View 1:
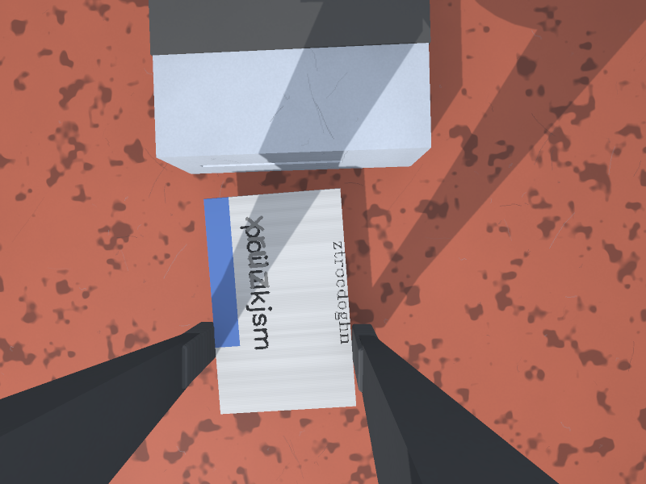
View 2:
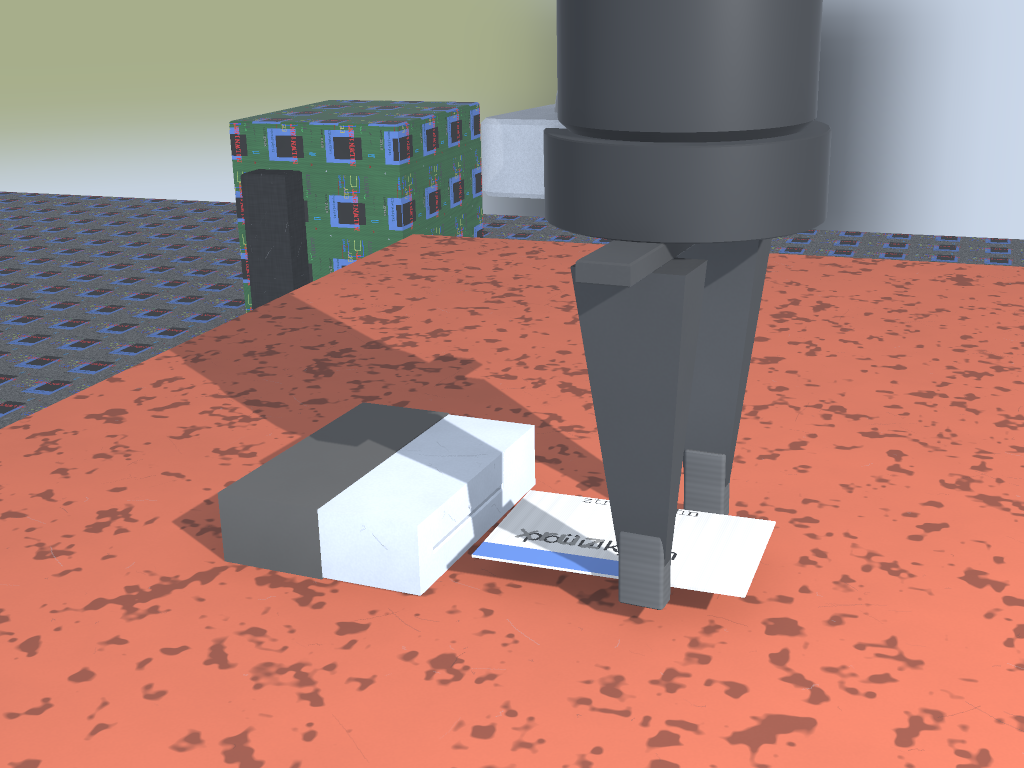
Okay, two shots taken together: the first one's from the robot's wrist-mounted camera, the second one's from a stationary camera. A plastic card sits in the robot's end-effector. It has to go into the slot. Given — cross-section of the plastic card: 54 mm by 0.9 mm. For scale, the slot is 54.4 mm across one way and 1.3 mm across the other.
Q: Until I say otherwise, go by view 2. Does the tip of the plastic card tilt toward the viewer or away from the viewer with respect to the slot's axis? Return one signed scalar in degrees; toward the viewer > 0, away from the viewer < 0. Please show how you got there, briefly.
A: Tip at (502, 521)
50 mm back along its center line: (648, 541)
If it were straight, that would be at (646, 544)
The difference has a component of 1.7 px away from the viewer
At about 0.83 px/mm, that's 1.7 / 0.83 = 2.0 mm
Its tail end leans asin(2.0 / 50) = 2° that way, so its tip points toward the viewer
So: +2
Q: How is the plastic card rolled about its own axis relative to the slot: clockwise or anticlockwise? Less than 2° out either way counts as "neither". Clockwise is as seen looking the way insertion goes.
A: neither
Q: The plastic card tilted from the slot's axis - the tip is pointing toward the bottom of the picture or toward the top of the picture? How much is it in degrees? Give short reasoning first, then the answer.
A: Tip at (502, 521)
50 mm back along its center line: (648, 541)
If it were straight, that would be at (646, 544)
The difference has a component of 2.9 px toward the top of the picture
At about 3.16 px/mm, that's 2.9 / 3.16 = 0.9 mm
Its tail end leans asin(0.9 / 50) = 1° that way, so its tip points toward the bottom of the picture
So: Down, 1°
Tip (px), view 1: (271, 193)
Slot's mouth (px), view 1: (271, 163)
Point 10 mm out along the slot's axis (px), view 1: (271, 189)
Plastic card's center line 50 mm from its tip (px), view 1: (281, 319)
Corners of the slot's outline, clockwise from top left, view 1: (204, 165), (337, 160), (337, 161), (206, 166)
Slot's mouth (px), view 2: (470, 516)
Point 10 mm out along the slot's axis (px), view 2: (497, 520)
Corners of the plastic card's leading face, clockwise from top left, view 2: (528, 491), (528, 493), (473, 555), (473, 552)
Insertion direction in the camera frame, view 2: [-0.92, -0.10, 0.37]
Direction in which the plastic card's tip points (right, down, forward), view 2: [-0.94, -0.09, 0.33]
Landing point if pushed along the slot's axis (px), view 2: (470, 516)
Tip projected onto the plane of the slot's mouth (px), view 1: (270, 163)
